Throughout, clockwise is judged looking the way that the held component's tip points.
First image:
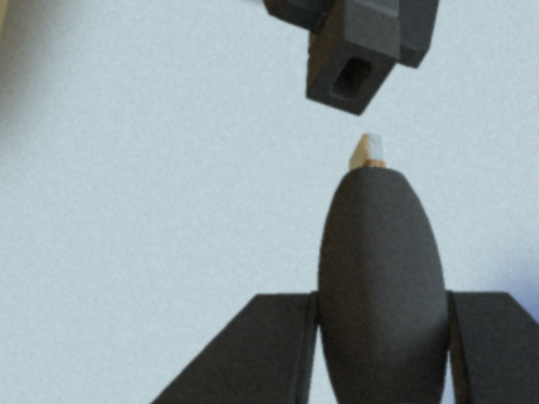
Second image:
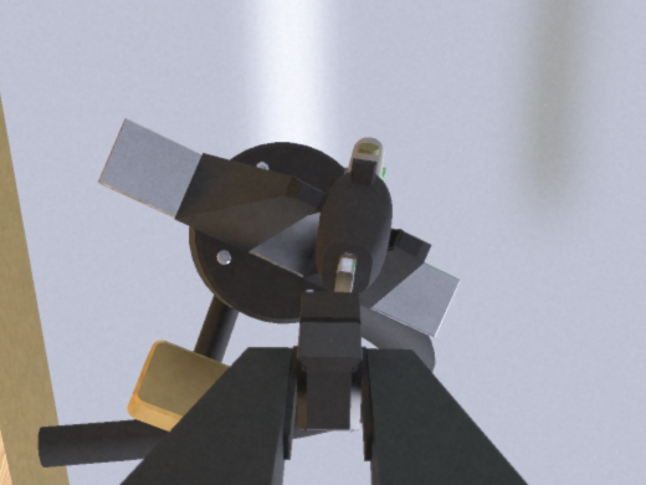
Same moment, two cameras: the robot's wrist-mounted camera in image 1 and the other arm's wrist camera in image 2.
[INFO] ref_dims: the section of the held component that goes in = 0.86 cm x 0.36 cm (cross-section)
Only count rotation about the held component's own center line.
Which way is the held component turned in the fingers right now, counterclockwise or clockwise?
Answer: Clockwise
